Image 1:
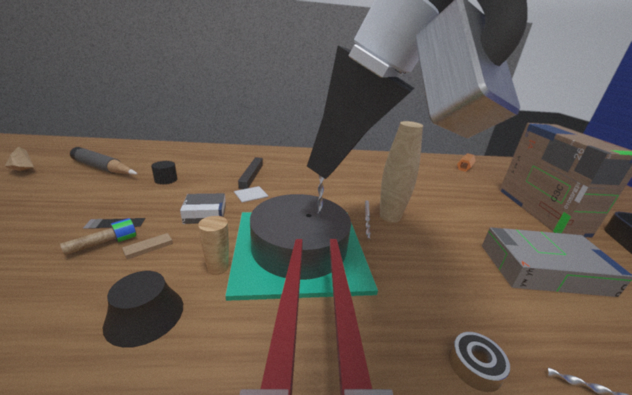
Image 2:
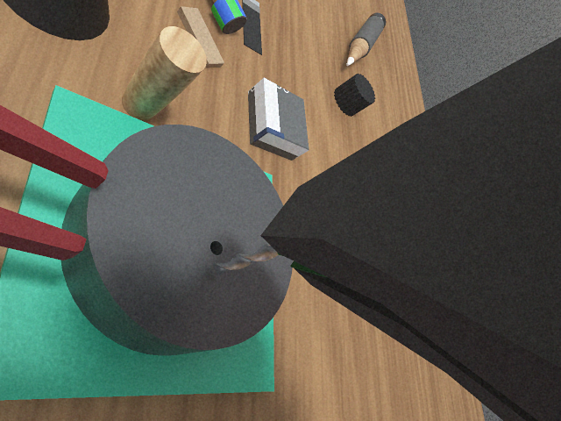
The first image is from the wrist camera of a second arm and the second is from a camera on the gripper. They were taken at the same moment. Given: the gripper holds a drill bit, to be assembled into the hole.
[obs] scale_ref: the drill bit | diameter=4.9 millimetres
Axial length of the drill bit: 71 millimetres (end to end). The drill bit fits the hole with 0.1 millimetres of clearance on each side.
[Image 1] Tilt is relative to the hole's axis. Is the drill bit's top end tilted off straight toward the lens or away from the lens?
Away from the lens, 4.8 degrees.
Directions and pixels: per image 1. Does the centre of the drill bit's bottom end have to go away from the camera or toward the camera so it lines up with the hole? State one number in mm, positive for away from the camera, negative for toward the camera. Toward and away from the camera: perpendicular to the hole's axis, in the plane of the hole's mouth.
-0.3
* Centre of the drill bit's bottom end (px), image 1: [319, 213]
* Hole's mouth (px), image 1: [308, 215]
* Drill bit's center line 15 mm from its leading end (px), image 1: [320, 196]
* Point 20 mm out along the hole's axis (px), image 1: [310, 194]
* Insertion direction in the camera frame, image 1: [-0.07, 0.88, 0.48]
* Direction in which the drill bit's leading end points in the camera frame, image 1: [-0.05, 0.91, 0.40]
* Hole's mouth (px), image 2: [216, 248]
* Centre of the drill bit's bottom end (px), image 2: [217, 268]
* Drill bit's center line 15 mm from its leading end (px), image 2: [246, 258]
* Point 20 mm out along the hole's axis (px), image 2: [250, 232]
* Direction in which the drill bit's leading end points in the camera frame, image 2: [-0.72, 0.31, 0.62]
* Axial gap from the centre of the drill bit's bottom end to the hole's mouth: 2.7 mm
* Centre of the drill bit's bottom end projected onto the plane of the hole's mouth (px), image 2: [213, 270]
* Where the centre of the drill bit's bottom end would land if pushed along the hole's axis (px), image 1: [318, 216]
